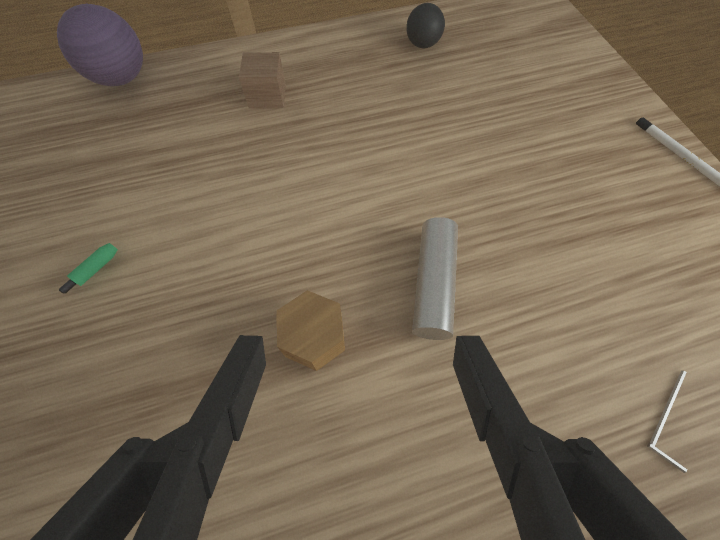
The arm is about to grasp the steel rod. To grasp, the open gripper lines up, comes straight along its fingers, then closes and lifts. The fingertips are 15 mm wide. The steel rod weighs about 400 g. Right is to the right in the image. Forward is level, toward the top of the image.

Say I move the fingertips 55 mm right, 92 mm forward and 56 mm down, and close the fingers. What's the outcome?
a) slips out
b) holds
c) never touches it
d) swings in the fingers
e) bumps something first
c
